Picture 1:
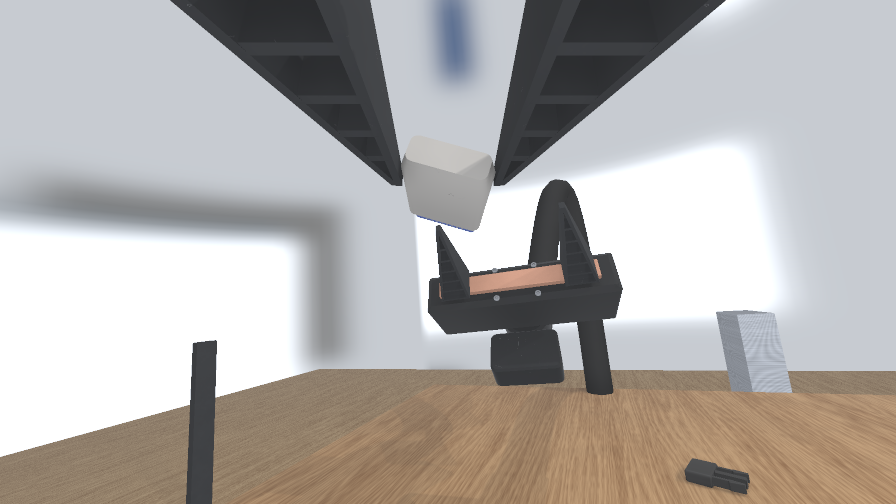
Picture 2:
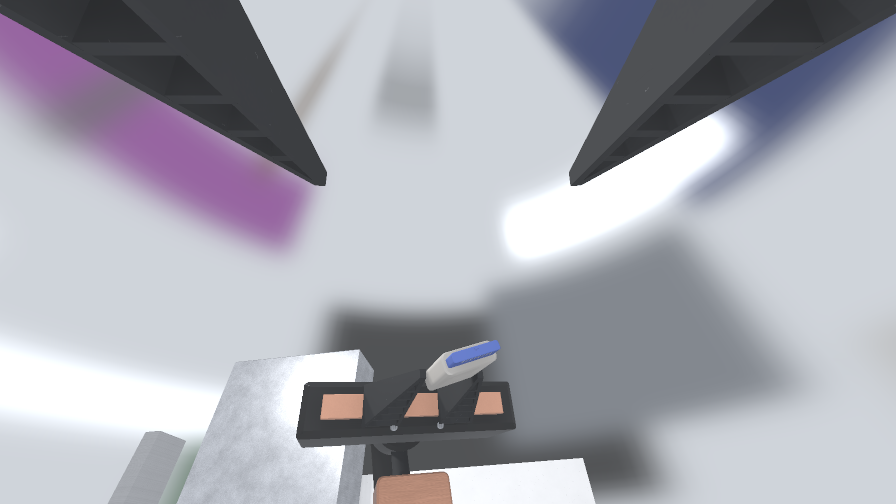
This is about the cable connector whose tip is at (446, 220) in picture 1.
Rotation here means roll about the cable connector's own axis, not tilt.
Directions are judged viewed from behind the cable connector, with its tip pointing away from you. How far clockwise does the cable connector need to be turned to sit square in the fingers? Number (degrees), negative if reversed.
-17
